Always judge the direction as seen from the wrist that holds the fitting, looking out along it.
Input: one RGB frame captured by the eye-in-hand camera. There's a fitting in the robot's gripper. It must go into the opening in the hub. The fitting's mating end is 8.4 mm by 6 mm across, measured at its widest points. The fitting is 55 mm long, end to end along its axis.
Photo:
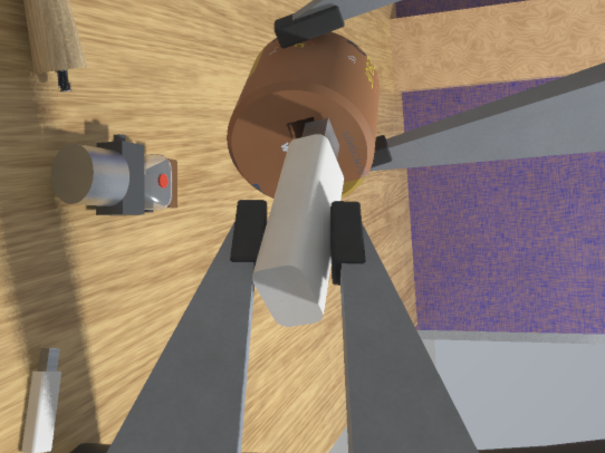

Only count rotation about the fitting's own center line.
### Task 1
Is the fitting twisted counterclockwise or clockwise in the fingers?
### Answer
Counterclockwise
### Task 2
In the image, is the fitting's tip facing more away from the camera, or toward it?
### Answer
Away
